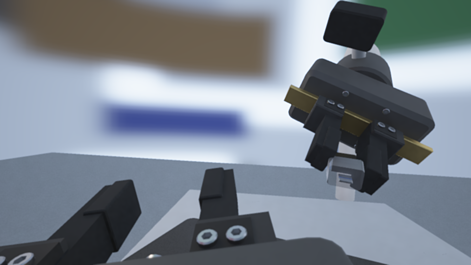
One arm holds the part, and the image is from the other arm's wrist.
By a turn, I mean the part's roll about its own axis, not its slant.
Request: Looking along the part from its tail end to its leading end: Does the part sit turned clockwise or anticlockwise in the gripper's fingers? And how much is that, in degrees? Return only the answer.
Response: clockwise, 21°
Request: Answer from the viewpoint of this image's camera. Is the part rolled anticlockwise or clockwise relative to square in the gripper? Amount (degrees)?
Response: anticlockwise, 21°
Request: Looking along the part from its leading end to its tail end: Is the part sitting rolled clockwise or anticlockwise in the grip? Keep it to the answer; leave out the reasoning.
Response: anticlockwise
